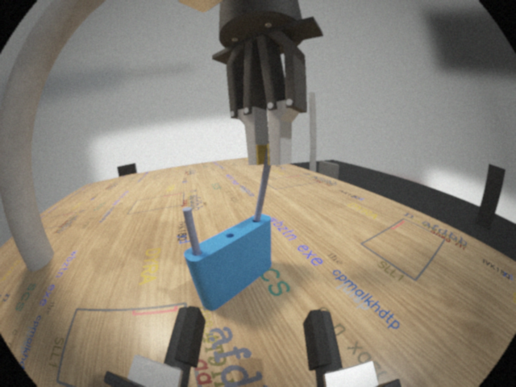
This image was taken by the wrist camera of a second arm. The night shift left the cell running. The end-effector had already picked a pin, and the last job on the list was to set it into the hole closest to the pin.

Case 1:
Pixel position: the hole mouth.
(256, 220)
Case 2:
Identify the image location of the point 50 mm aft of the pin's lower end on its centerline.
(266, 168)
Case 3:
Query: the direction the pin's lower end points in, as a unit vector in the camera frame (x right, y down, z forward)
[-0.17, 0.90, 0.39]
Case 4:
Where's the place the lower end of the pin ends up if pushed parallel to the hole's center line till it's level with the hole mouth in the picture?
(257, 221)
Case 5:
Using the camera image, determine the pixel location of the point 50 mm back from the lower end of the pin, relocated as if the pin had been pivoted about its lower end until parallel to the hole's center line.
(254, 166)
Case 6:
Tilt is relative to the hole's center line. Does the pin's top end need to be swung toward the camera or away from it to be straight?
The top end needs to be swung away from the camera.
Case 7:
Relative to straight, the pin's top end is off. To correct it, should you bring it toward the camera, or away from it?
away
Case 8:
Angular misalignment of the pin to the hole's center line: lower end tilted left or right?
Left
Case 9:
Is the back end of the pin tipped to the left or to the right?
right
